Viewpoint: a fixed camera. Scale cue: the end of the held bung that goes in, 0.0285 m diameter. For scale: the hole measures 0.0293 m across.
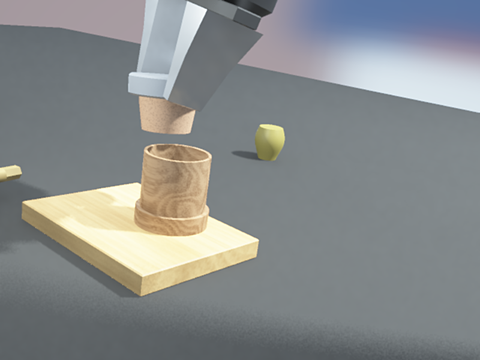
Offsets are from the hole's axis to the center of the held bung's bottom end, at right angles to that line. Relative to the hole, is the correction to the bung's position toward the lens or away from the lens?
Toward the lens
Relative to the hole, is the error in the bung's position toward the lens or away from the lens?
Away from the lens
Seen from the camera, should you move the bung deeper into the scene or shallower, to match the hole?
Shallower
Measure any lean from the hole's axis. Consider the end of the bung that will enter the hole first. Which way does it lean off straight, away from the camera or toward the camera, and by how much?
Toward the camera, 5°
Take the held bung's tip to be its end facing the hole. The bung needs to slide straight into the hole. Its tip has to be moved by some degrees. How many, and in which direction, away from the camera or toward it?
5 degrees, away from the camera.
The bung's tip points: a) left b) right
b
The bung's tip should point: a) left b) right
a
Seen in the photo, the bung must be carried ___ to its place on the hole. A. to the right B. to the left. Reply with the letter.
A
